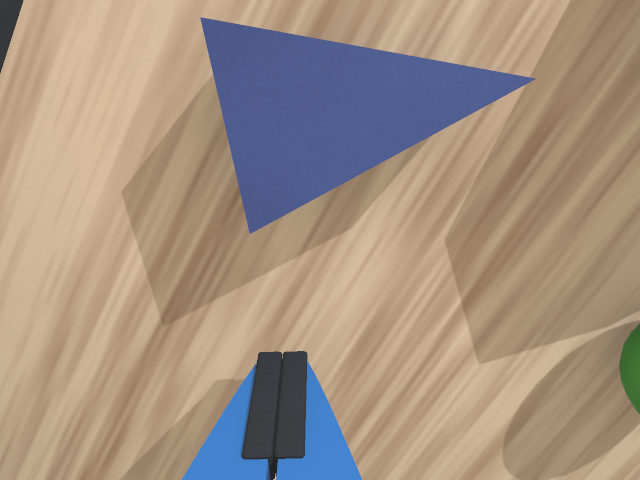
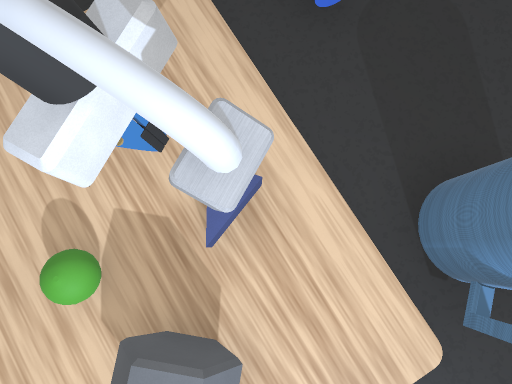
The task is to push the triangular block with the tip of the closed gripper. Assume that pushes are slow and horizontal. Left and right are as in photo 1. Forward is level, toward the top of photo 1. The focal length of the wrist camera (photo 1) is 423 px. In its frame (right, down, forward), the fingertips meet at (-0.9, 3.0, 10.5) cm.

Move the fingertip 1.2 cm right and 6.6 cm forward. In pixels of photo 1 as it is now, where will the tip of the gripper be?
(334, 77)

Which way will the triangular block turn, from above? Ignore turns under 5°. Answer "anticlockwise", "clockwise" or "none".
clockwise
